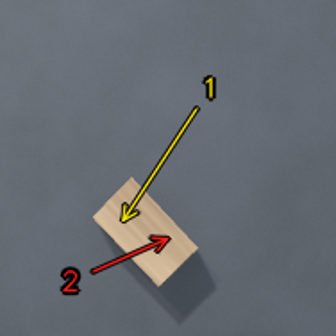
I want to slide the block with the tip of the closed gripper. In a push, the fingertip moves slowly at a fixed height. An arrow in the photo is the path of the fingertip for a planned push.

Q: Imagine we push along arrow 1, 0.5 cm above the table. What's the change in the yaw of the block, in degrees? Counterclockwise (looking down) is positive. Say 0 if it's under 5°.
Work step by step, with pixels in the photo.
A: The push goes from [196, 108] to [123, 220].
In the photo, it goes mostly down.
The center of mass is at [146, 234].
The push's line passes left of the center of mass.
Pushing down, left of the center of mass, turns it counterclockwise.
Answer: 47
